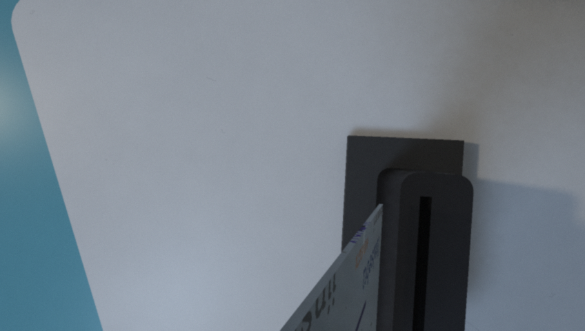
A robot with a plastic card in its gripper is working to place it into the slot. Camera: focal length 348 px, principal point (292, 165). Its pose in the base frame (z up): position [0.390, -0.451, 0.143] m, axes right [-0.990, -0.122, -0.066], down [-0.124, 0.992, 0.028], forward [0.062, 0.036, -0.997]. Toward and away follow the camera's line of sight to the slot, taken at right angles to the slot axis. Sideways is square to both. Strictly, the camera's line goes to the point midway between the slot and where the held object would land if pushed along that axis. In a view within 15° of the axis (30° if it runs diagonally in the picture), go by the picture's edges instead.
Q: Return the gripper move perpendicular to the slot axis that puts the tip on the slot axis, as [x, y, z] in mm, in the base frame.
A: [-13.5, -1.7, 0.0]
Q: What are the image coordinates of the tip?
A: (375, 305)
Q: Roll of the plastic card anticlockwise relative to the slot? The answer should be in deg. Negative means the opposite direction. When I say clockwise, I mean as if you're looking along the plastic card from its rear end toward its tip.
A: 0
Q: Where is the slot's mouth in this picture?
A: (420, 295)
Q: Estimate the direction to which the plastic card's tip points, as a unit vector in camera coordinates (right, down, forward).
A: [0.33, -0.01, 0.94]
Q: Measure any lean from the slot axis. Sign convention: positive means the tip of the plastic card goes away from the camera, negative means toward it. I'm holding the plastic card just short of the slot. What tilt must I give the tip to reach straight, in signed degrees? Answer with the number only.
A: -9
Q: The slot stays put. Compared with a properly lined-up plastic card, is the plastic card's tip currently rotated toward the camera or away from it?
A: The tip is rotated 9° away from the camera.
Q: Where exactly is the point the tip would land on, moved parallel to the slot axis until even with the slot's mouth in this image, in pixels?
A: (371, 294)
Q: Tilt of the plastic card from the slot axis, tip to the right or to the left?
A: right
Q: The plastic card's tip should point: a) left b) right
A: a
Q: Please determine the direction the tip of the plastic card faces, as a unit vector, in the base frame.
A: [-0.26, -0.02, -0.96]
